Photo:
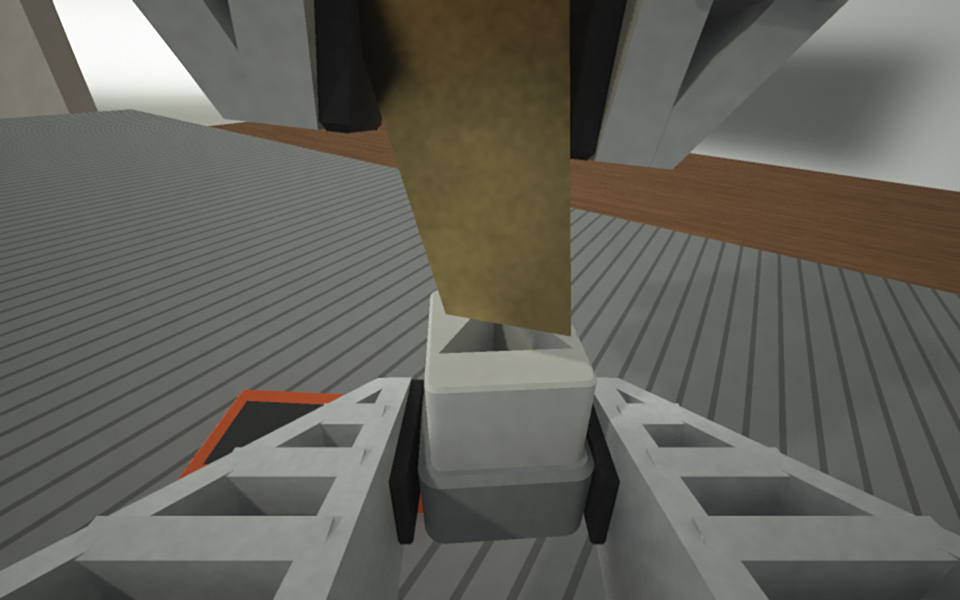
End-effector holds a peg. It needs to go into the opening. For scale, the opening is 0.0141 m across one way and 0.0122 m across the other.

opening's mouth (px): (502, 328)
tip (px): (516, 298)
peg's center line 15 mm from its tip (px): (493, 137)
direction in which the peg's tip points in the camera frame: [0.16, 0.70, 0.70]
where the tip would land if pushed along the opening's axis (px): (512, 360)
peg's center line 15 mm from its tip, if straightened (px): (526, 119)

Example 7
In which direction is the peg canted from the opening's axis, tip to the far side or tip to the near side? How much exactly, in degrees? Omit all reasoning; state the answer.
14.3 degrees to the far side

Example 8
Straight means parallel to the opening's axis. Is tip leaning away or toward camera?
away

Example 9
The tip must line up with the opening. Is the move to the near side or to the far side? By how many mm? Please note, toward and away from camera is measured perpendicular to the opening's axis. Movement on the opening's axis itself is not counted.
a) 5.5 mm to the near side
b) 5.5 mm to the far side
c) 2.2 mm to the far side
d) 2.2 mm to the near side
b

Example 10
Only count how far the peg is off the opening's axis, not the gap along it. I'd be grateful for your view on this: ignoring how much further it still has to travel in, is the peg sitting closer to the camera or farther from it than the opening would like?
closer

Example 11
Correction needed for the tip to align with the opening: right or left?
left

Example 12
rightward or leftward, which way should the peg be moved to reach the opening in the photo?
leftward

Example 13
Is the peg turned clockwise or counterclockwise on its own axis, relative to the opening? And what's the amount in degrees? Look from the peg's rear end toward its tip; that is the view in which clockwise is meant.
25.7 degrees clockwise

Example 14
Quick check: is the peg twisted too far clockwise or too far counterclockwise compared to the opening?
clockwise
